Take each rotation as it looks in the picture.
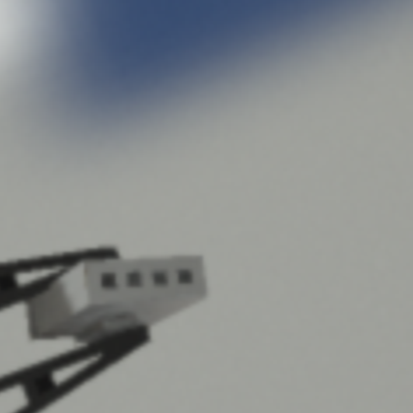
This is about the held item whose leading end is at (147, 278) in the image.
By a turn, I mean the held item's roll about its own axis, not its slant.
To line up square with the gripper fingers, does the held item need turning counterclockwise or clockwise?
Counterclockwise
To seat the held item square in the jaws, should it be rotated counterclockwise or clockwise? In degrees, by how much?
15.5 degrees counterclockwise
